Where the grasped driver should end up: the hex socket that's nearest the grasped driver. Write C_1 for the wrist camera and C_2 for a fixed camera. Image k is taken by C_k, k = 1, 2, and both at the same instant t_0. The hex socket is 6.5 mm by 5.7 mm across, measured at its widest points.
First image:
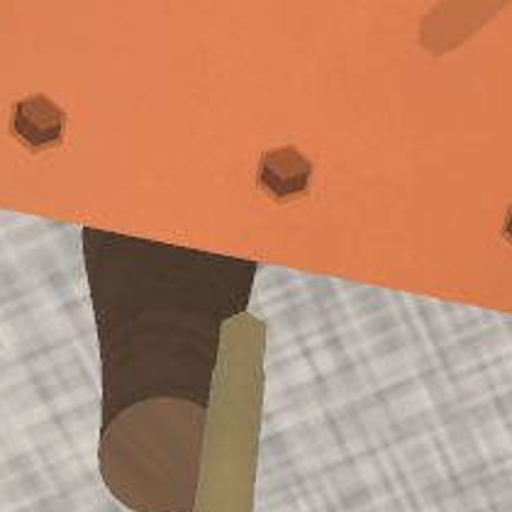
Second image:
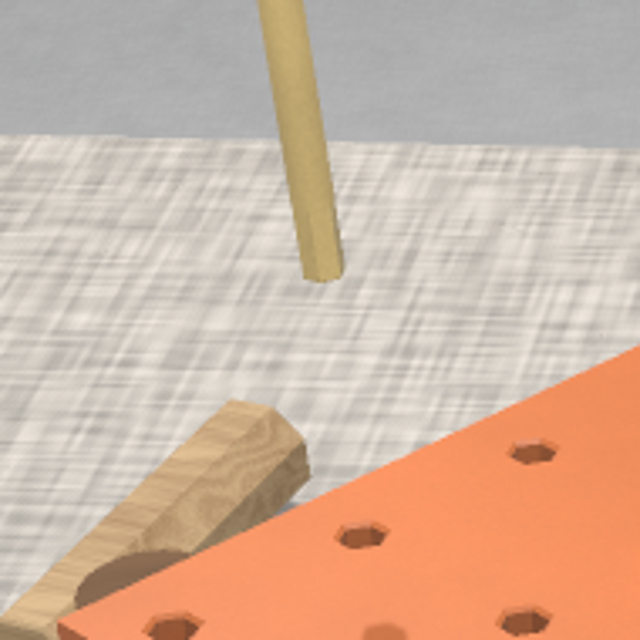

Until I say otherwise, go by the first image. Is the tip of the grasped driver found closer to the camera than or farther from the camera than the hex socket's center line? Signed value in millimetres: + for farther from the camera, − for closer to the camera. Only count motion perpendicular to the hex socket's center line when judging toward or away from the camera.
5.7
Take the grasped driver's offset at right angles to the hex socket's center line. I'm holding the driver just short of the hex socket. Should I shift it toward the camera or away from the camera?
I should shift it toward the camera.
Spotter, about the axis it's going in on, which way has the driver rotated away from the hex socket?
Counterclockwise
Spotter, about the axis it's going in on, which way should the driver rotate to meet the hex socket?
Clockwise
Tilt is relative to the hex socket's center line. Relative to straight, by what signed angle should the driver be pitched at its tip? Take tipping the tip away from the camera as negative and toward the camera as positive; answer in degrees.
-5°
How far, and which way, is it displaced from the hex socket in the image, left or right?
2.0 mm left
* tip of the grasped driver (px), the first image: [243, 332]
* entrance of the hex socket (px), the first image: [285, 173]
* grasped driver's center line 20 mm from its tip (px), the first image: [233, 426]
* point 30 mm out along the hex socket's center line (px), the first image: [272, 265]
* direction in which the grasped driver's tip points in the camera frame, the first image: [0.08, -0.58, 0.81]
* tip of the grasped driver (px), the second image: [325, 275]
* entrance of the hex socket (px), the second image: [362, 534]
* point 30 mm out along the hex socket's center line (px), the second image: [347, 336]
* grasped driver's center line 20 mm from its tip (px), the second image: [301, 133]
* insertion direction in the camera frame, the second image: [-0.06, 0.87, 0.48]
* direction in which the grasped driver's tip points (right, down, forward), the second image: [0.03, 0.89, 0.45]
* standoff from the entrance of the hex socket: 36.3 mm
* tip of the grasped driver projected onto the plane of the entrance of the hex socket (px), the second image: [343, 514]
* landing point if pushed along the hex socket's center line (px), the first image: [262, 215]
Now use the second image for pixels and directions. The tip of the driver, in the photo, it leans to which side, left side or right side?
right
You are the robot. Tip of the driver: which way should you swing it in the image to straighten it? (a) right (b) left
b
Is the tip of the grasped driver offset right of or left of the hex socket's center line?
left
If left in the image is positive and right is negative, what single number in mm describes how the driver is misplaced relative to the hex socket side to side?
+2.3 mm
